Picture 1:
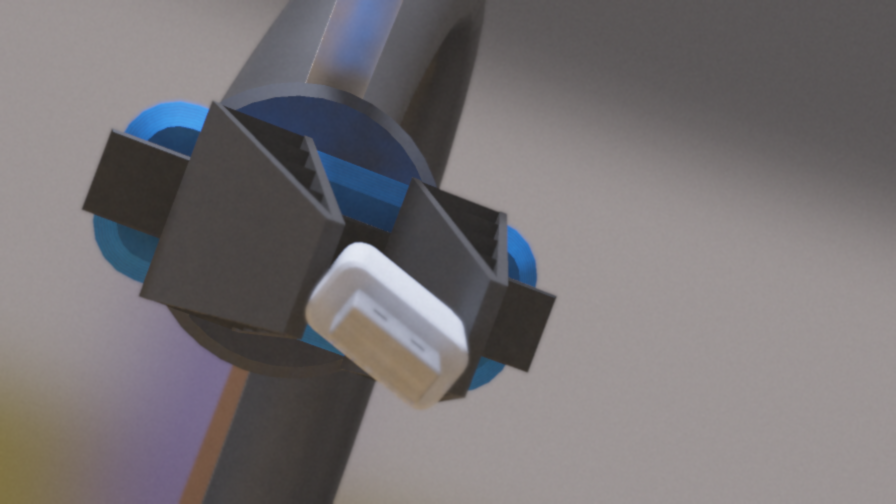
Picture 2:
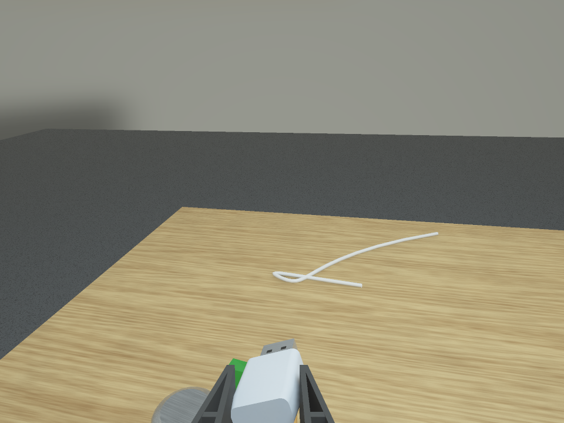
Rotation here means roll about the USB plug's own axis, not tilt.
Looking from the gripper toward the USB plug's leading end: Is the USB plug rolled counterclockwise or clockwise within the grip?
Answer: Counterclockwise
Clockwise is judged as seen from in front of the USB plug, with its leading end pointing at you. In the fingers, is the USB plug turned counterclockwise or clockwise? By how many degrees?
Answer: Clockwise, 18°
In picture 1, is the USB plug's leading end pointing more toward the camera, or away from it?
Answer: Toward
